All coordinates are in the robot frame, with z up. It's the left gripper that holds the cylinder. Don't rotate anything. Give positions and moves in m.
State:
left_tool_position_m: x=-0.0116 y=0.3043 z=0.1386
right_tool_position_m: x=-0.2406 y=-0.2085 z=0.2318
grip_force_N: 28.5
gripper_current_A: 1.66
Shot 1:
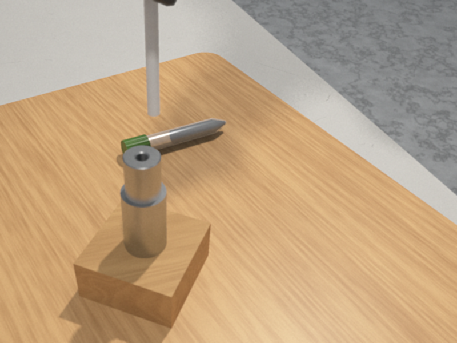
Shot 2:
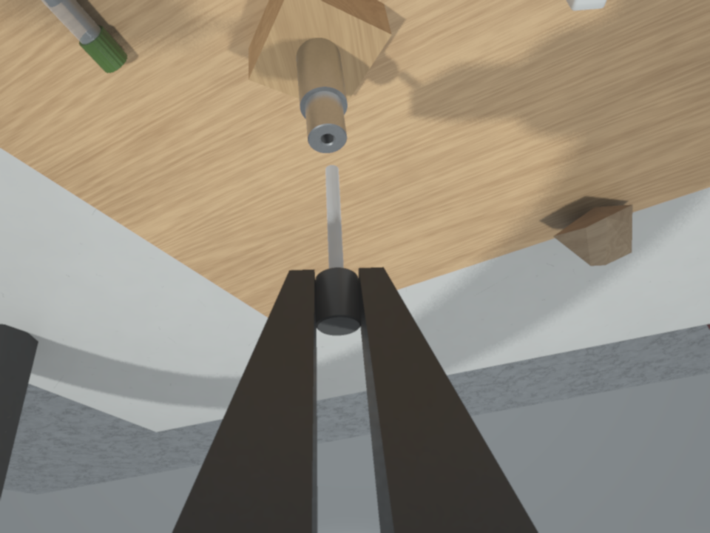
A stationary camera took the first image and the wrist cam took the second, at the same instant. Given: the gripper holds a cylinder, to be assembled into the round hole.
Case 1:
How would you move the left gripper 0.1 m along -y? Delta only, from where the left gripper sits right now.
x=0.0000 y=-0.1000 z=0.0000
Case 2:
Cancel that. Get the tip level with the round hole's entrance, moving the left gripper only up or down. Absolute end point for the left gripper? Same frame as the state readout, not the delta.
x=-0.0116 y=0.3043 z=0.1186
